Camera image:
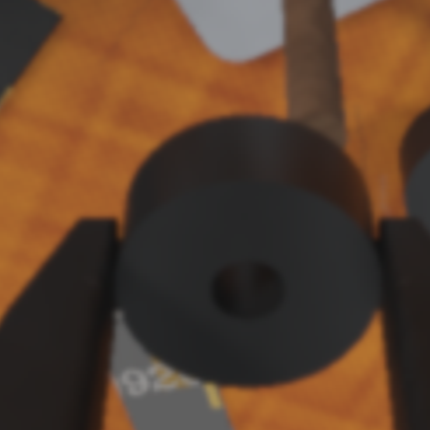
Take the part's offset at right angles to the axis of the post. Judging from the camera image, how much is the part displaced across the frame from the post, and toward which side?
7.2 mm toward the left

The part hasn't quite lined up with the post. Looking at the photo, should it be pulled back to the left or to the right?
It should be pulled back to the right.

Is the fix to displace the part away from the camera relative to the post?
Yes

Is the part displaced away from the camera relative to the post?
No
